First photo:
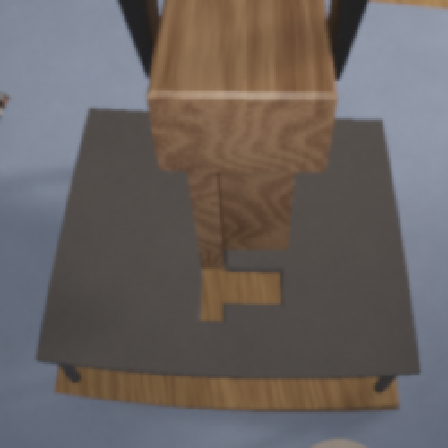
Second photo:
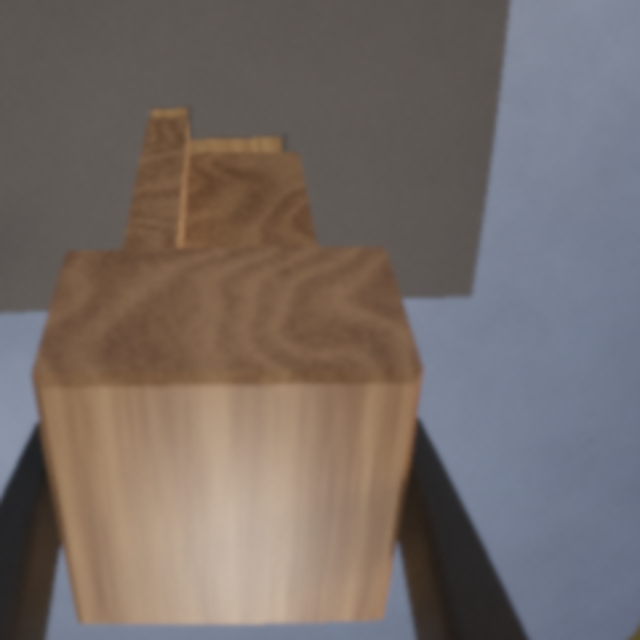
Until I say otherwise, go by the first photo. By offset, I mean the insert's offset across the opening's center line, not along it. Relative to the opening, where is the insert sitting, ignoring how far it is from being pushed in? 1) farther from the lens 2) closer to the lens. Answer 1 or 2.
1
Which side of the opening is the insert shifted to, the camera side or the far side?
The far side, 8 mm.
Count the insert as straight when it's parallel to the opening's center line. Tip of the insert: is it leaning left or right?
Right.
